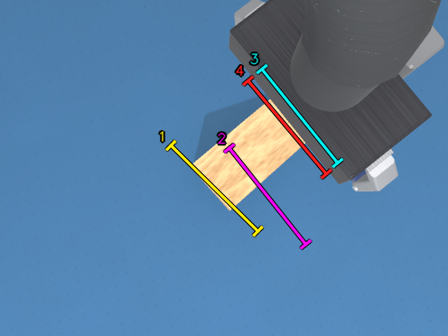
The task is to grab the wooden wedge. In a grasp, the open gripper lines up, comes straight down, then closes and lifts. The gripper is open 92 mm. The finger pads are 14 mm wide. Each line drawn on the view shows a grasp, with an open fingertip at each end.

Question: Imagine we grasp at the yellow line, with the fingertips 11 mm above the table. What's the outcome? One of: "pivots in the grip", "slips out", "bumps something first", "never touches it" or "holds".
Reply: holds
